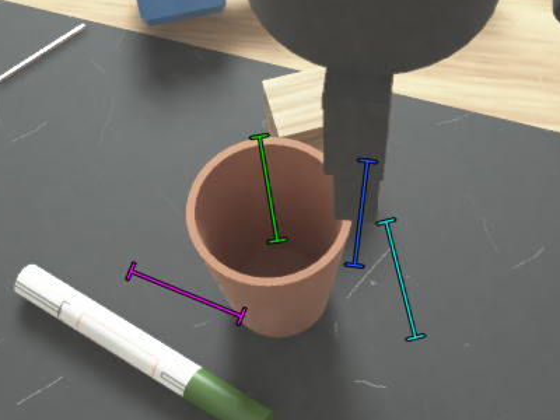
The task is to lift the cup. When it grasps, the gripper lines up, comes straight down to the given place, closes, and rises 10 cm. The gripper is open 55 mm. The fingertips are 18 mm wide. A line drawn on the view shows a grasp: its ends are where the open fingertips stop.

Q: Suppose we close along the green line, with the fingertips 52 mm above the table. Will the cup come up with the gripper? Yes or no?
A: Yes
